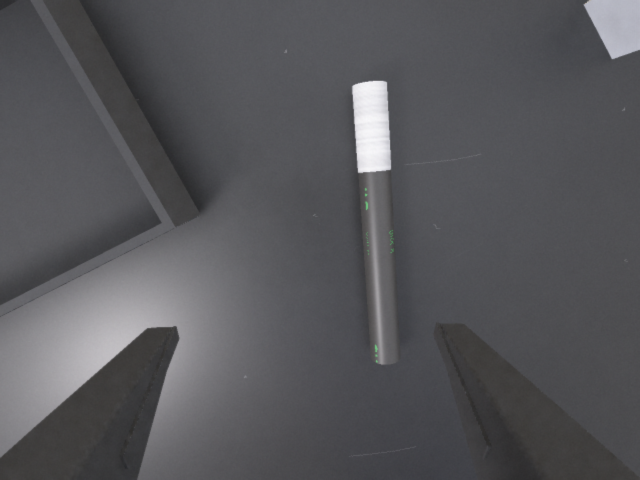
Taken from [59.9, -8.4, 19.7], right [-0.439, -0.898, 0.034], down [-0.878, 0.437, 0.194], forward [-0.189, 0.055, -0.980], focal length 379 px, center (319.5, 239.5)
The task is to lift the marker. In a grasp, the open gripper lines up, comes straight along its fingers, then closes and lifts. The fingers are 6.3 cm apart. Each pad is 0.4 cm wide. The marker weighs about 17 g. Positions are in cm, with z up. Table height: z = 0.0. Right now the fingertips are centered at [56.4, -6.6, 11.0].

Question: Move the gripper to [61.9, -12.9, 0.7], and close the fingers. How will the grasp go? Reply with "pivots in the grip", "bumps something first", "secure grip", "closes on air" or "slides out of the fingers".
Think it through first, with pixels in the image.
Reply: Open fingertips: [307, 84] and [440, 85]
Their height above the table: 0.7 cm
Way in: clear.
The fingers overlap it by 1.0 cm from their tips.
Width at the pads: 1.5 cm
Once gripped, the pads press on it head-on.
Weight: about 17 g
Center of mass: [378, 229]
The pads can hold that.
Answer: secure grip

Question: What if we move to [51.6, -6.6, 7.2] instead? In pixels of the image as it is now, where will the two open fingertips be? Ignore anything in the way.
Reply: [278, 395] and [449, 392]

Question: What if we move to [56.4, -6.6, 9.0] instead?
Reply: [200, 302] and [412, 300]

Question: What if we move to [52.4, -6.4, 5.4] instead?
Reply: [269, 355] and [422, 353]

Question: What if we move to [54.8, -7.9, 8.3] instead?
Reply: [265, 318] and [461, 315]

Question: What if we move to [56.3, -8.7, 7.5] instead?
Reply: [268, 260] and [456, 258]

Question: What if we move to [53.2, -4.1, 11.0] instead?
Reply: [156, 473] and [394, 467]
